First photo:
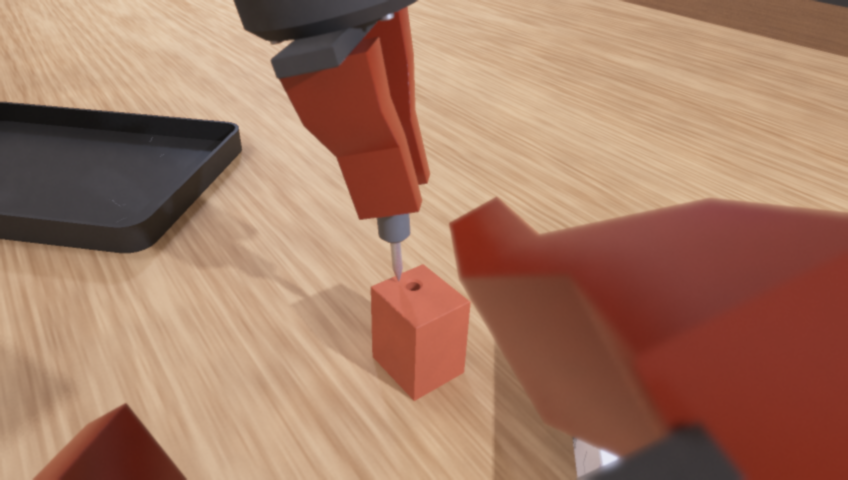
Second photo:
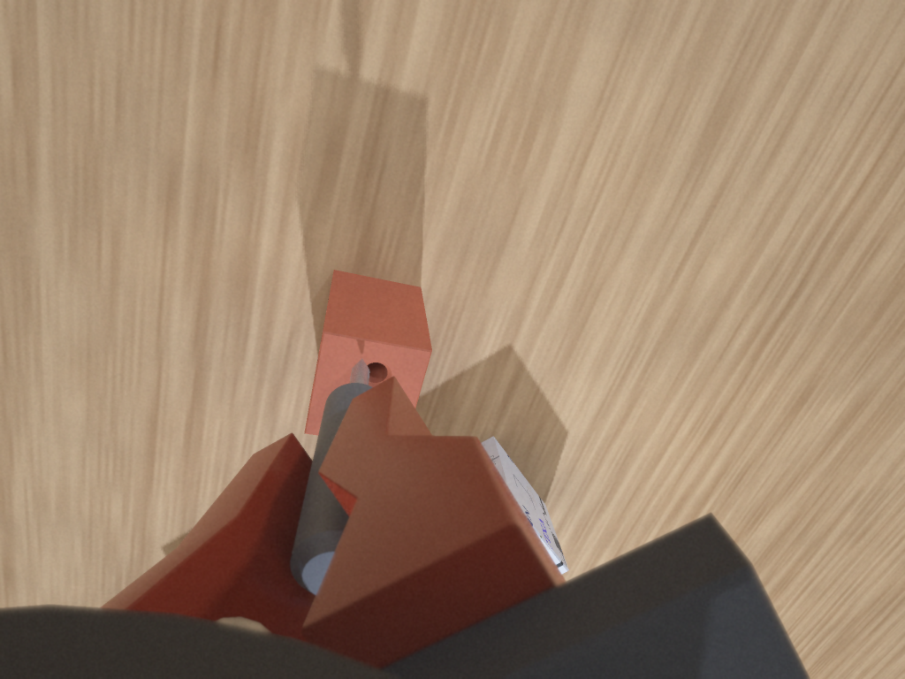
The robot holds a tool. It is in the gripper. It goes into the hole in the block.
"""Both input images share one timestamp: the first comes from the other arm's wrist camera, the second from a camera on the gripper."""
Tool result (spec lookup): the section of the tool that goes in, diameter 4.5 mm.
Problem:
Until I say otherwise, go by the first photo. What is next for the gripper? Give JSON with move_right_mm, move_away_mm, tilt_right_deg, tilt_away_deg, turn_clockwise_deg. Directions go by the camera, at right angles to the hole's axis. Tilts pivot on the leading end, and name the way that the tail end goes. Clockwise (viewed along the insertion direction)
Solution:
{"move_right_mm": 6.2, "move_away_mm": -1.0, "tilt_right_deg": 4, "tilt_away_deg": -1, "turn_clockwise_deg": 0}

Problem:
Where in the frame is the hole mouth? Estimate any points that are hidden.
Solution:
(413, 284)

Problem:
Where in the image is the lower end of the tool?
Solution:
(398, 281)

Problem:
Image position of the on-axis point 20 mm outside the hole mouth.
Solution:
(414, 246)

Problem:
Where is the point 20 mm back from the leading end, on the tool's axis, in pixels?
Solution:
(395, 242)

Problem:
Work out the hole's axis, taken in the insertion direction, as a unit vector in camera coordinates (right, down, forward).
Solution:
[-0.03, 0.83, 0.55]

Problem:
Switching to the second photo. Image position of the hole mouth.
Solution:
(375, 374)

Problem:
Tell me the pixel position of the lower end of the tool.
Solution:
(362, 359)

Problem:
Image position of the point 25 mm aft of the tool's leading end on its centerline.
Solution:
(355, 411)

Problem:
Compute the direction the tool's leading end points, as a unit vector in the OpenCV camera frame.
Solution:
[-0.09, -0.41, 0.91]

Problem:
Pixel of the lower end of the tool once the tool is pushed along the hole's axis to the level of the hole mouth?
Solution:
(362, 357)

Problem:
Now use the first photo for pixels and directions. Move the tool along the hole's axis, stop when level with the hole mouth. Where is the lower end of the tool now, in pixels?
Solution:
(398, 283)
